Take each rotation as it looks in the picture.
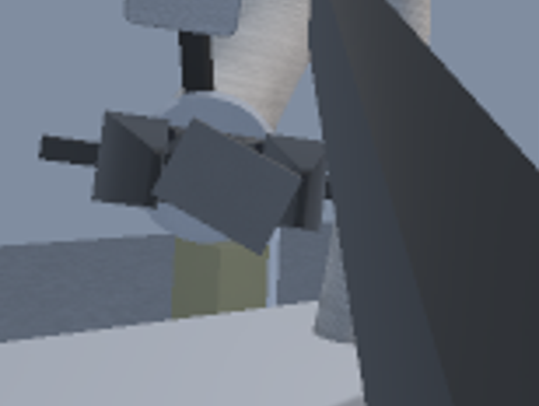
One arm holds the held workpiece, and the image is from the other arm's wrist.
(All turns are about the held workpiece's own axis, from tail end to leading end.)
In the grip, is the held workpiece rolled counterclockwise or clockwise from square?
Clockwise
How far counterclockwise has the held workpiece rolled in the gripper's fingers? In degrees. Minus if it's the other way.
-21
